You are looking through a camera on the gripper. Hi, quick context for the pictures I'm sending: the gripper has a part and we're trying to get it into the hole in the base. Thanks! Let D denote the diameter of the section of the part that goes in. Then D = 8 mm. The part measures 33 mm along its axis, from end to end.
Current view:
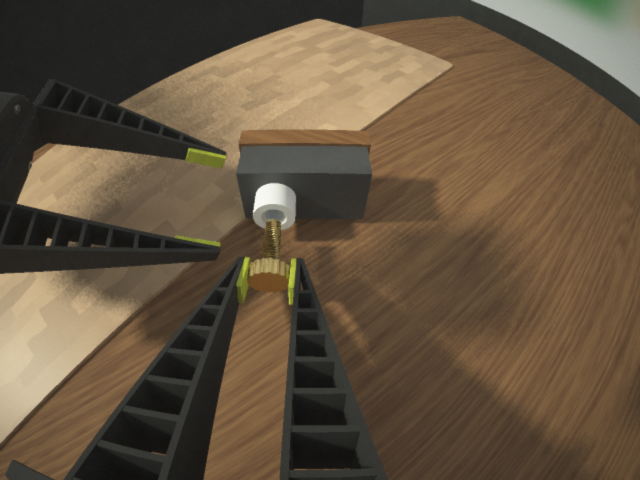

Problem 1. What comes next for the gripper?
It's lined up and straight, so guide it straight in.
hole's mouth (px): (274, 217)
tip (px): (273, 223)
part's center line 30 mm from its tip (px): (269, 277)
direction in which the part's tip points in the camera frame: [-0.02, -0.80, 0.59]
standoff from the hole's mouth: 3.8 mm
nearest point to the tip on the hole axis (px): (273, 223)
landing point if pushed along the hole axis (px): (274, 217)
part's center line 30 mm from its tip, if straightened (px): (269, 277)
